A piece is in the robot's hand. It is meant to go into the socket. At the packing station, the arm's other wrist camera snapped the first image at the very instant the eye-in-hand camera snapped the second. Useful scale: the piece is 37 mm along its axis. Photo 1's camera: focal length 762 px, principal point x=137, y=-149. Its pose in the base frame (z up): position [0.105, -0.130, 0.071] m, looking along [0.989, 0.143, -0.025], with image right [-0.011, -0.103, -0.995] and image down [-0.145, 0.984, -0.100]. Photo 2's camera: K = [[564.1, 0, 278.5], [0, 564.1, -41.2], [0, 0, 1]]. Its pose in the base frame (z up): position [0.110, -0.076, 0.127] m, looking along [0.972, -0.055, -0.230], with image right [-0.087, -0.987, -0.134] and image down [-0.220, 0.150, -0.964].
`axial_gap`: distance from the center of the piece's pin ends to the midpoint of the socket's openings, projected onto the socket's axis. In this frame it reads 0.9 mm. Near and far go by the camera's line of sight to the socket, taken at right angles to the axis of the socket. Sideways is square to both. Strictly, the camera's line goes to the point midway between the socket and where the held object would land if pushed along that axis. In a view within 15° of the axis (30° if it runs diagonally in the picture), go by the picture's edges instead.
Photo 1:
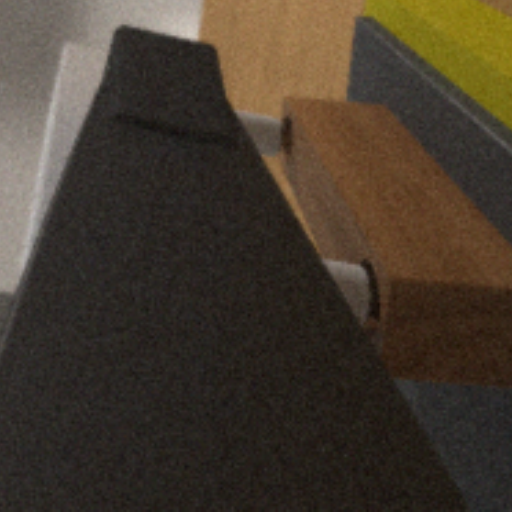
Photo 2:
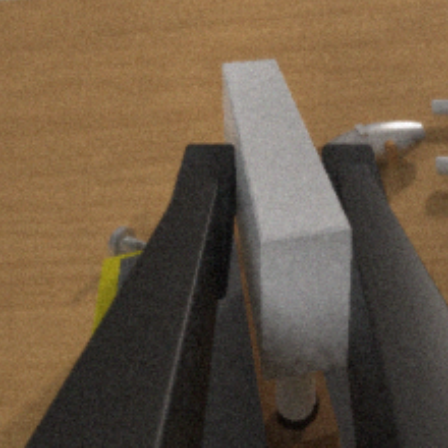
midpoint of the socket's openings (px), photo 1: x=319, y=202
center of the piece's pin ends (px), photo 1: x=312, y=202
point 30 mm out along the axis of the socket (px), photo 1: x=98, y=182
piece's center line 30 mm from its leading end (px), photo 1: x=95, y=158
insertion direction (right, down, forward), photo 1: [0.99, 0.10, 0.03]
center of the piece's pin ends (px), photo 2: x=272, y=299
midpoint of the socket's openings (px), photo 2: x=274, y=303
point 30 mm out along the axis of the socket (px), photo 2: x=251, y=164
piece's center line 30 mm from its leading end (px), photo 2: x=270, y=159
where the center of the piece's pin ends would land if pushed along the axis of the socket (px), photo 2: x=273, y=303
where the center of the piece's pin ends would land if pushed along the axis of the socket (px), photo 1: x=319, y=203
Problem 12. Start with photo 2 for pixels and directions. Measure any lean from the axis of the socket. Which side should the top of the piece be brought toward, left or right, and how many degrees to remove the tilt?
Left, 7°
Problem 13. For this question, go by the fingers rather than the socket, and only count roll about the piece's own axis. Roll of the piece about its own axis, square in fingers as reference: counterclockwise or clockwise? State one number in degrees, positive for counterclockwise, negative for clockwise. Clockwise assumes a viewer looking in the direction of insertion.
11
